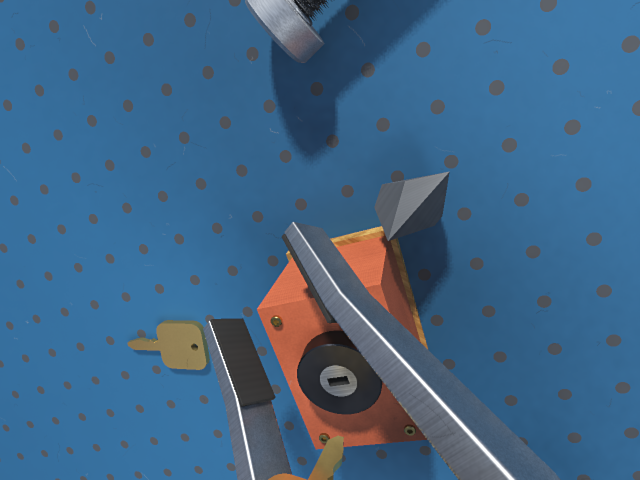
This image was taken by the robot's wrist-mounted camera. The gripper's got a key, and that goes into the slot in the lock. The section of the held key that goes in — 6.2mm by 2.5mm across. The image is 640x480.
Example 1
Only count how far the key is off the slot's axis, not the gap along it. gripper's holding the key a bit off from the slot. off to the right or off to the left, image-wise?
to the right

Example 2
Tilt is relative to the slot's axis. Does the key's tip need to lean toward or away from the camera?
It needs to lean toward the camera.

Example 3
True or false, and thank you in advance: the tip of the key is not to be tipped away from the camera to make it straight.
True

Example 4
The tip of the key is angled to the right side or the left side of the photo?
It is angled to the right side.

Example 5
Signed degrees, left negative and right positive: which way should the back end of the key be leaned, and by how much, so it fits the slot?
+10°

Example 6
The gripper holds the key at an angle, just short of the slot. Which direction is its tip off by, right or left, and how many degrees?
Right, 10 degrees

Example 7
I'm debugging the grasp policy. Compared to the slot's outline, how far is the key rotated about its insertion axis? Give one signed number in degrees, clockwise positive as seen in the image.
19°

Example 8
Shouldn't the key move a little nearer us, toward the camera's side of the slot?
Yes
